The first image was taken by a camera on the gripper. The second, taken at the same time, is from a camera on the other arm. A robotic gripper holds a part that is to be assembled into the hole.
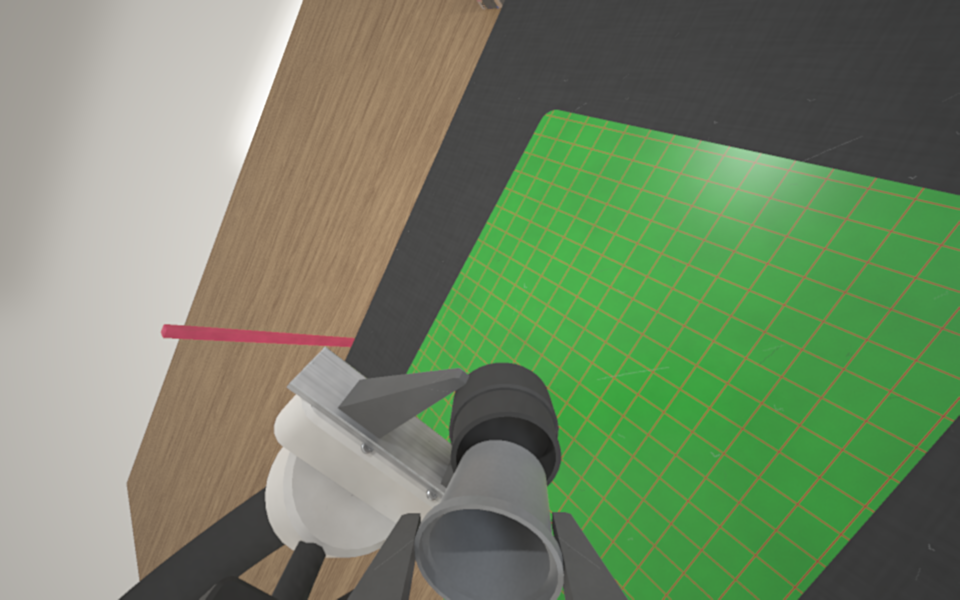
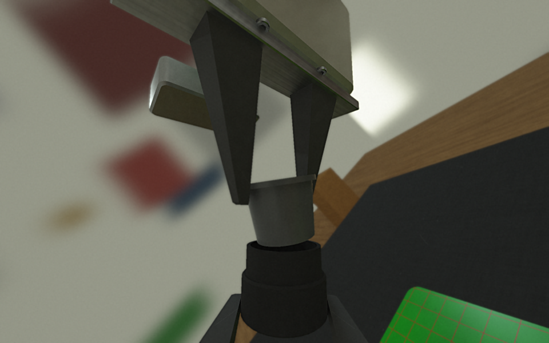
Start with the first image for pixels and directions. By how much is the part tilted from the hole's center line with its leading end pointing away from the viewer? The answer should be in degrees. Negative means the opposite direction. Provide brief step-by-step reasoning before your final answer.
Leading end at (501, 477)
20 mm back along its center line: (487, 554)
If it were straight, that would be at (506, 557)
The difference has a component of 1.7 px toward the viewer
At about 3.69 px/mm, that's 1.7 / 3.69 = 0.5 mm
Its back end leans asin(0.5 / 20) = 1° that way, so its leading end points away from the viewer
=> 1
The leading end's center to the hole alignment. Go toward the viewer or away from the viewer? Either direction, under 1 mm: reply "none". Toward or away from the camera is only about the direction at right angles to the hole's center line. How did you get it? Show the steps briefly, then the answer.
The first image: leading end at (501, 477), hole at (506, 459)
The second image: leading end at (285, 236), hole at (283, 244)
Let g be the gap along the axis, d the offset away from the first image's camera, and s the offset to the right in the first image
s ≈ -1.4 mm
In the first image it looks 4.1 mm out along the axis: 0.67 g + 0.74 d + 0.01 s = 4.1
In the second image it looks 2.8 mm out along the axis: 0.98 g - 0.12 d + 0.13 s = 2.8
Solving: g = 3.4 mm, d = 2.5 mm
=> toward
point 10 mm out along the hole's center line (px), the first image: (508, 491)
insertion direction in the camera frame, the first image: [0.00, -0.29, 0.96]
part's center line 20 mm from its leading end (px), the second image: (278, 185)
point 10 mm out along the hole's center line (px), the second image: (283, 218)
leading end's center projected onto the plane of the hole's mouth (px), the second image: (285, 245)
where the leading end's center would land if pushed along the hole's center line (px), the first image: (501, 467)
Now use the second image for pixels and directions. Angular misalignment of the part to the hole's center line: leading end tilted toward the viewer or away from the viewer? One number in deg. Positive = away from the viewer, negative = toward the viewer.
7
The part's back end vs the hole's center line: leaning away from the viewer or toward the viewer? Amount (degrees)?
toward, 7 deg
